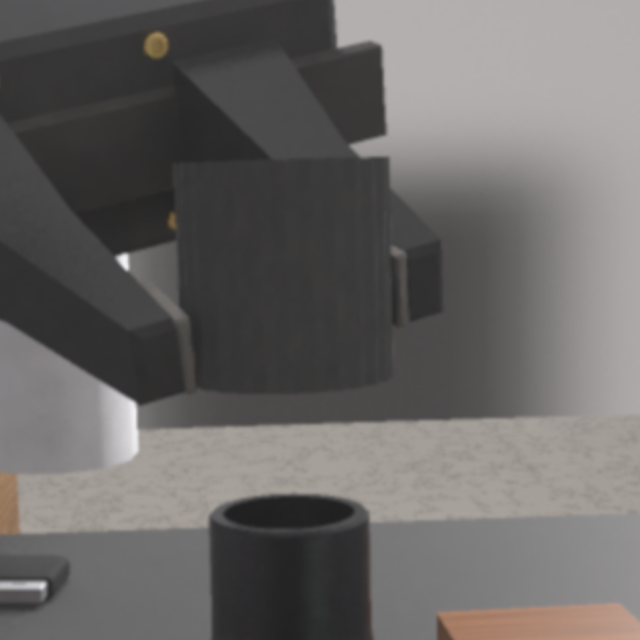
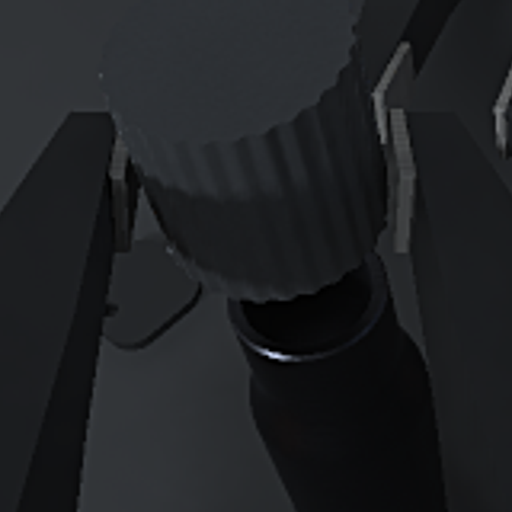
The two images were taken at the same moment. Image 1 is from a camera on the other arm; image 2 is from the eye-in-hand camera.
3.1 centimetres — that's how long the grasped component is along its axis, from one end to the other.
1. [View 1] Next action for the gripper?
It's lined up and straight, so slide it straight on.
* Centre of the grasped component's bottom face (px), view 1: (287, 377)
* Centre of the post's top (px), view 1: (288, 511)
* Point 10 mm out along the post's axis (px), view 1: (287, 444)
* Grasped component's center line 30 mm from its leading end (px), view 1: (281, 165)
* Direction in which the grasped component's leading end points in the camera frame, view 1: [0.03, 0.99, 0.15]
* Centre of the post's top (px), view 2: (306, 289)
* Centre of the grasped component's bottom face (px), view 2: (277, 207)
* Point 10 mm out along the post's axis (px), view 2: (293, 250)
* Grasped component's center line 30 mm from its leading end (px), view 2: (226, 49)
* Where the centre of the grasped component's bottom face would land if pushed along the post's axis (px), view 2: (304, 290)
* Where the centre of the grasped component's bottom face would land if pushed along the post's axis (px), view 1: (290, 511)
